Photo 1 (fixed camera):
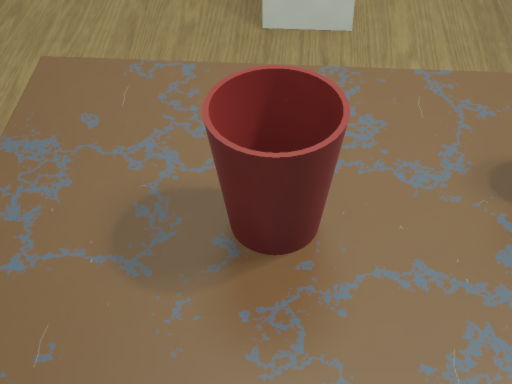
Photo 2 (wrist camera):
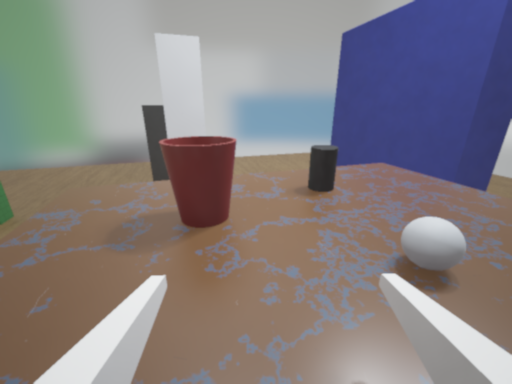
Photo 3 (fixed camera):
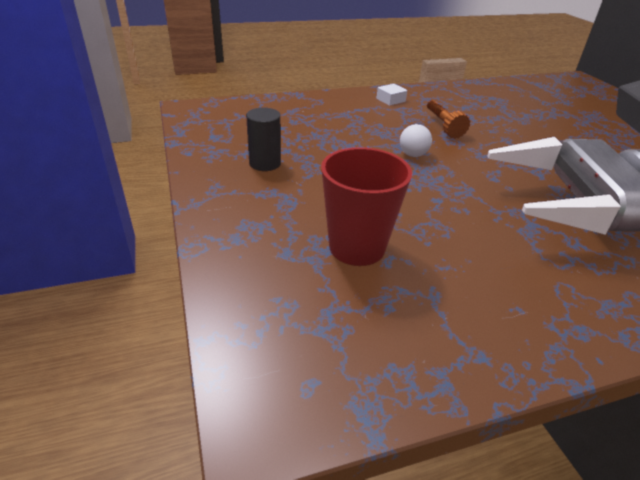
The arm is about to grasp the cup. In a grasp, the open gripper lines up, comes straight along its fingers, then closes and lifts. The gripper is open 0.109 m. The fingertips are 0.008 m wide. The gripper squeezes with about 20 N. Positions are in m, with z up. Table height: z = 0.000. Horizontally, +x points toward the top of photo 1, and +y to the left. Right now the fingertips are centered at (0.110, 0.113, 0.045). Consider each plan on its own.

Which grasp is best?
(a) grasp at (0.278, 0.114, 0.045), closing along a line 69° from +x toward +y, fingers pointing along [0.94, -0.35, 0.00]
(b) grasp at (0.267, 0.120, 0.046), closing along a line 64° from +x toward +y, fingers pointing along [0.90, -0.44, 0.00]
(a)

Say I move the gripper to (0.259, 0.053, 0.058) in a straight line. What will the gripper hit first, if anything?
The cup

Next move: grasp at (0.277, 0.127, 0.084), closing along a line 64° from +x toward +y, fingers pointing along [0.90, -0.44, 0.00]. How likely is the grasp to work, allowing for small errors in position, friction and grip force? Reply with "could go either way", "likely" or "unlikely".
could go either way

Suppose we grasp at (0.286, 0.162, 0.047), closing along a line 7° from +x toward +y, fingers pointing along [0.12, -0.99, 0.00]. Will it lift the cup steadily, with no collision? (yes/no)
no

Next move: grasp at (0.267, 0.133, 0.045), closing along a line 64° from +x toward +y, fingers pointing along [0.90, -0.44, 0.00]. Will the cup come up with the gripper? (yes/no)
no

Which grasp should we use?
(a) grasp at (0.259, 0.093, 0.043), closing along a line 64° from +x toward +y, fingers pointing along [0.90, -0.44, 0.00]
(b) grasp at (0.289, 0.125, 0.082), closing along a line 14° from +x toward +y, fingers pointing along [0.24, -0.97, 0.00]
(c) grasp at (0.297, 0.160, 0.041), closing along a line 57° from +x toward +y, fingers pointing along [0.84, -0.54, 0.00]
(b)
